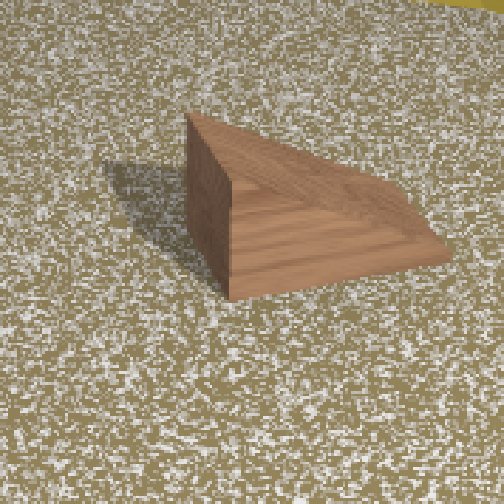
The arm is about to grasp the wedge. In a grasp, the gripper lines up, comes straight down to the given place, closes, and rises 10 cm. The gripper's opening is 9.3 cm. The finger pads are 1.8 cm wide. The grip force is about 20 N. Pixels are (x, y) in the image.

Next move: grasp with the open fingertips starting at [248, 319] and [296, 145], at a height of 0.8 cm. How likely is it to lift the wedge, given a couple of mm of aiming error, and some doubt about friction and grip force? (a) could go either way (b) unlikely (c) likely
c
